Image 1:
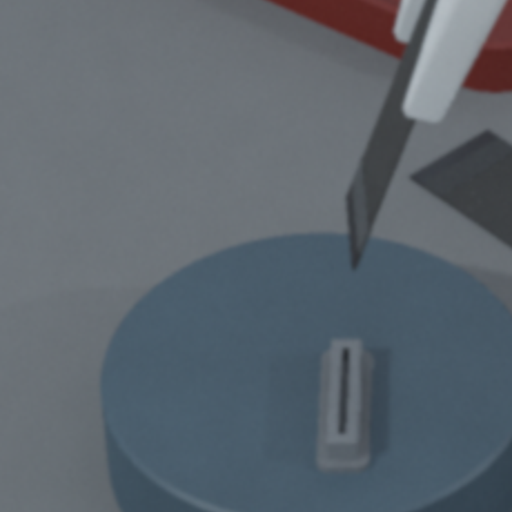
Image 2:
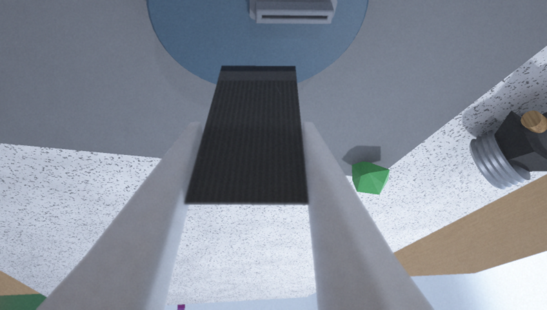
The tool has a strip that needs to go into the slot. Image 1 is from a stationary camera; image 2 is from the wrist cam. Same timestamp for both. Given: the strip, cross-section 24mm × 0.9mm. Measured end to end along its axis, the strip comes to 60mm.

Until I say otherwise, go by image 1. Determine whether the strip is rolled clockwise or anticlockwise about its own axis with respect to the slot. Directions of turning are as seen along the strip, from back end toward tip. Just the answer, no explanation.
anticlockwise
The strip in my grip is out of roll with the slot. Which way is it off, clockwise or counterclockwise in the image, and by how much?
Counterclockwise, by 4°.
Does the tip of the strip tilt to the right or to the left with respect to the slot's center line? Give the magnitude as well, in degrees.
left, 20°
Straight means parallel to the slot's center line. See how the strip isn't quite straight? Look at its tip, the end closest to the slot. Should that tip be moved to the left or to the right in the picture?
Right
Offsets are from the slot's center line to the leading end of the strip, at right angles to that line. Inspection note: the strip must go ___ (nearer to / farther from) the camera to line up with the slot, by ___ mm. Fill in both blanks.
Nearer to, 15.3 mm
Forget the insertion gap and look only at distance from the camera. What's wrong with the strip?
Too far from the camera.
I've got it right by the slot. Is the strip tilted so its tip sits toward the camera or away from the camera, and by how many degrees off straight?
Tip toward the camera, 6°
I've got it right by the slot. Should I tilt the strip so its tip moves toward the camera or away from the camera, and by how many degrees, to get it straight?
Tip away from the camera, 6°
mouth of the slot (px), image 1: (344, 388)
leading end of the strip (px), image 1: (350, 233)
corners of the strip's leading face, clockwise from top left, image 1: (345, 197), (349, 198), (355, 270), (351, 269)
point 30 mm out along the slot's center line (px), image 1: (340, 272)
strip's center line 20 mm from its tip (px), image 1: (384, 149)
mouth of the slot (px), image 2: (294, 17)
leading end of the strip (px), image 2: (258, 66)
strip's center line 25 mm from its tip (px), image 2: (254, 107)
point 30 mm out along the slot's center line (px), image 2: (305, 77)
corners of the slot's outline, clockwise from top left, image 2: (262, 15), (327, 16), (326, 19), (261, 19)
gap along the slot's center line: 26.4 mm
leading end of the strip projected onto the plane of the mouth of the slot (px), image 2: (253, 14)
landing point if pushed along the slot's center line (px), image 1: (353, 335)
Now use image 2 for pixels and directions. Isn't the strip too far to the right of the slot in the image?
No
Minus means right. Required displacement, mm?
-14.8 mm
